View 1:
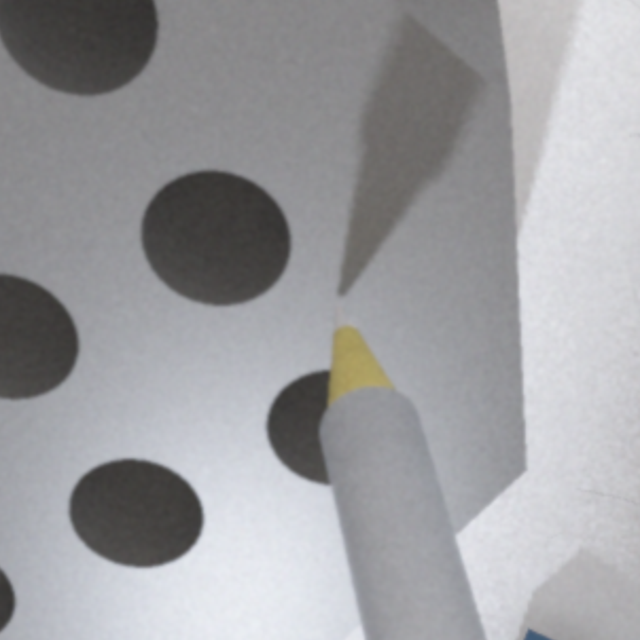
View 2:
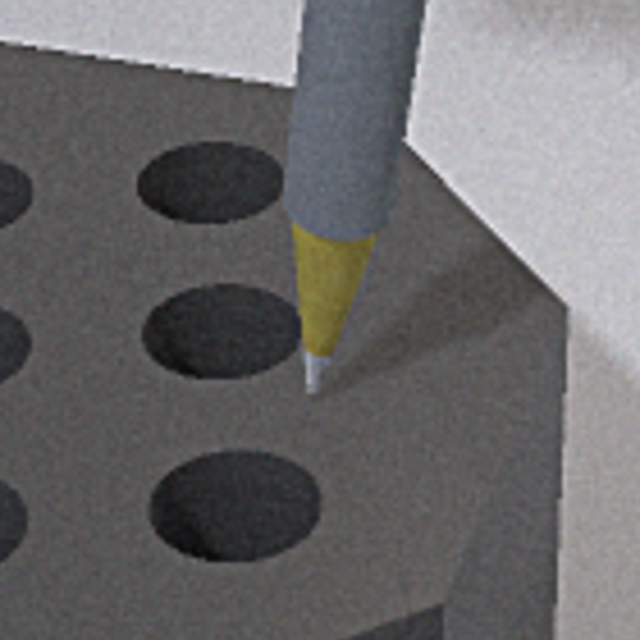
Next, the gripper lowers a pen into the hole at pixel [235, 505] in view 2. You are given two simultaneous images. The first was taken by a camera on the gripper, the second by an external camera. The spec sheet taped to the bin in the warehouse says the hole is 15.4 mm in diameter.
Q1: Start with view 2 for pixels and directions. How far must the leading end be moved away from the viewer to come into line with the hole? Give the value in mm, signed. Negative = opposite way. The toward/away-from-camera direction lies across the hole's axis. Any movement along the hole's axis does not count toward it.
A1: -13.8

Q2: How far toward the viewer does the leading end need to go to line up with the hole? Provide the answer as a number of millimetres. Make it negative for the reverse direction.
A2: 13.8

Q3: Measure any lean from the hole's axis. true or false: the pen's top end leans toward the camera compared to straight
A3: true

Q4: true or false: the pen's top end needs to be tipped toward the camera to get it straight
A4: false

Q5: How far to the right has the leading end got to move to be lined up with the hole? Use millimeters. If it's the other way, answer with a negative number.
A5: -7.6

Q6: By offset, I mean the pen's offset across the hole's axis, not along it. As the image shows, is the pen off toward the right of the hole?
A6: Yes
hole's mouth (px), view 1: (335, 429)
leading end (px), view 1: (339, 310)
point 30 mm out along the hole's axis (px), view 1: (324, 594)
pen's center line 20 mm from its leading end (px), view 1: (367, 416)
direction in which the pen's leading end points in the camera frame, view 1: [-0.20, -0.61, 0.77]
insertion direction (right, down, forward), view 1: [-0.03, -0.58, 0.81]
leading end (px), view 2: (313, 390)
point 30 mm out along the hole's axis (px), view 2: (212, 216)
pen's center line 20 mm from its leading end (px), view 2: (335, 221)
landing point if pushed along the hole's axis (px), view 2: (313, 403)
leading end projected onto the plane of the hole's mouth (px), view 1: (339, 303)

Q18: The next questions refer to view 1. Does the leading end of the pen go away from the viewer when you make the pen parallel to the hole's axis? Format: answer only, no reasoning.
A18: yes

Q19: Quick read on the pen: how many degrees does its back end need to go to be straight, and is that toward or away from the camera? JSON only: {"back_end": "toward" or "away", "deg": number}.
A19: {"back_end": "toward", "deg": 1.9}
